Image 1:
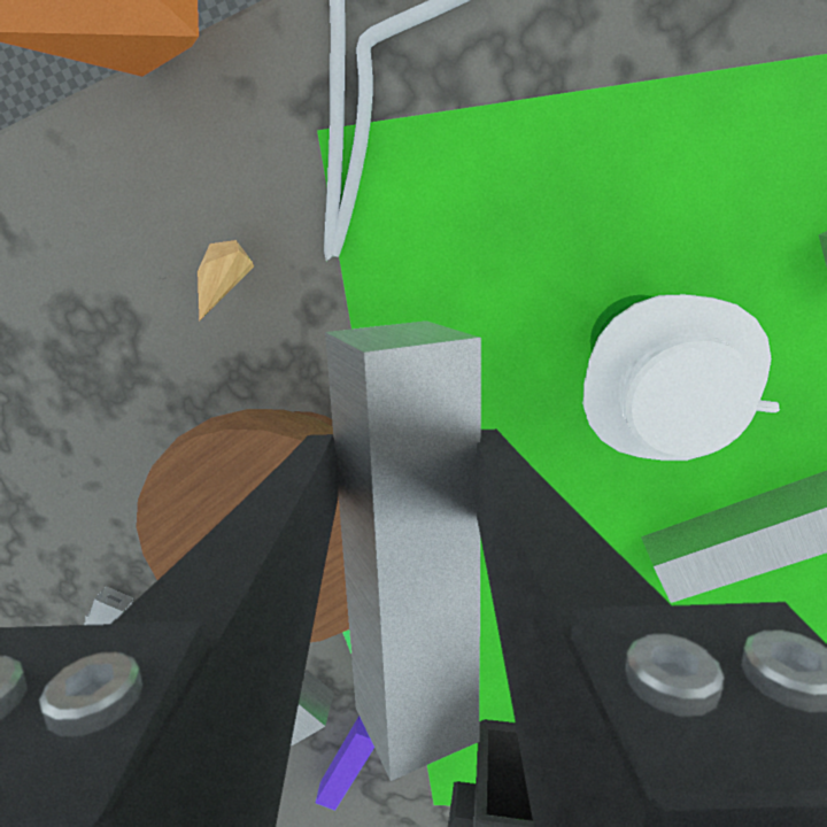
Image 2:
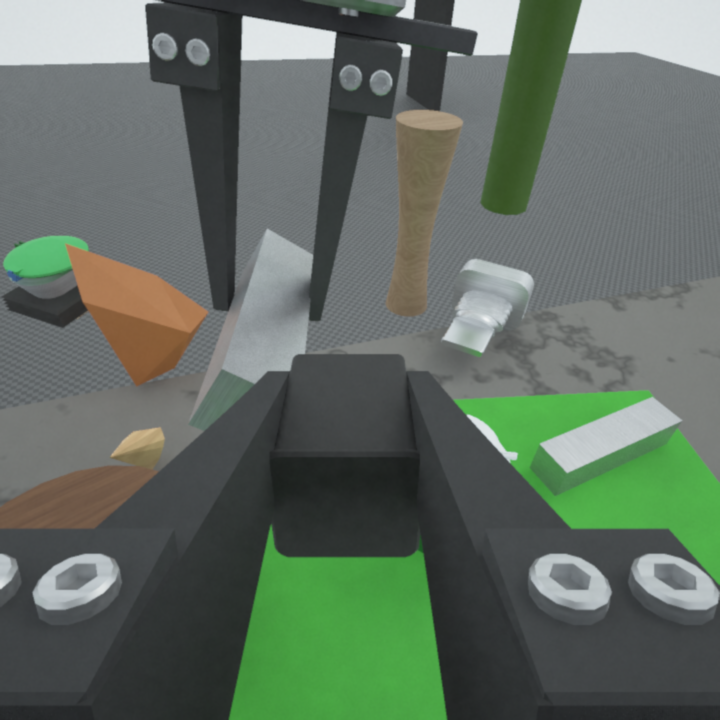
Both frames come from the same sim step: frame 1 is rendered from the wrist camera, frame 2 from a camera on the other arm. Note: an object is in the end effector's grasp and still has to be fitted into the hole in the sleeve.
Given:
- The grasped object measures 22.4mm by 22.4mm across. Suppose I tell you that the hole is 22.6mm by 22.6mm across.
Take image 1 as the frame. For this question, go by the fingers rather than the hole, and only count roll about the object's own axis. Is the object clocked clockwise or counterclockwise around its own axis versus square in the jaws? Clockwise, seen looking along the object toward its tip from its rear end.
Counterclockwise
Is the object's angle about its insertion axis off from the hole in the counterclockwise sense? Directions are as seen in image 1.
Yes.
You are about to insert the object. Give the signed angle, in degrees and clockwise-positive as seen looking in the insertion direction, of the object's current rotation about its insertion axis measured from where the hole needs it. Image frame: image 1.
-33°
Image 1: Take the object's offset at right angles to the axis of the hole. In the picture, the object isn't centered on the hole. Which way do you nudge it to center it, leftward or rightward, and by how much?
Rightward, 29 mm
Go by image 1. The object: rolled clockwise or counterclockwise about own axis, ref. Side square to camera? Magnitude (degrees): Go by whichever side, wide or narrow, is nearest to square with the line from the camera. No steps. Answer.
Counterclockwise, 23°
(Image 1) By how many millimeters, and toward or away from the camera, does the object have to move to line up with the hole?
7 mm toward the camera.
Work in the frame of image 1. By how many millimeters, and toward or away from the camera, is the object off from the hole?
7 mm away from the camera.
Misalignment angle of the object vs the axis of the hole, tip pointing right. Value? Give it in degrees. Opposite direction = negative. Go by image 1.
+2
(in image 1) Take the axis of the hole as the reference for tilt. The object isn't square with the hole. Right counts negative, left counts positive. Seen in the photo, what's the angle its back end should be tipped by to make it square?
-2°
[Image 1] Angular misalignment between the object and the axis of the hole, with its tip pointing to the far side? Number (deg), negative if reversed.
+3
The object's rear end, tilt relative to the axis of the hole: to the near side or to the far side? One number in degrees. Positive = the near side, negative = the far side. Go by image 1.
+3
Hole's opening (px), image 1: (538,771)
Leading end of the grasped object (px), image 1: (415,724)
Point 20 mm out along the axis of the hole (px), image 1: (544,697)
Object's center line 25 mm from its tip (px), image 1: (411,638)
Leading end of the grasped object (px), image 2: (243,414)
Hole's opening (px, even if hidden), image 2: (349,398)
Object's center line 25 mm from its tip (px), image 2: (255,360)
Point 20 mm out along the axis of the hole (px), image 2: (350,356)
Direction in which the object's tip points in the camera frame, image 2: [0.03, 0.58, -0.81]
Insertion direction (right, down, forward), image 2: [0.00, 0.54, -0.84]
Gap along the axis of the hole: 2 mm
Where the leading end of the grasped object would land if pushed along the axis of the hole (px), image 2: (241,419)
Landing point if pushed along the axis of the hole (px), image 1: (415,731)
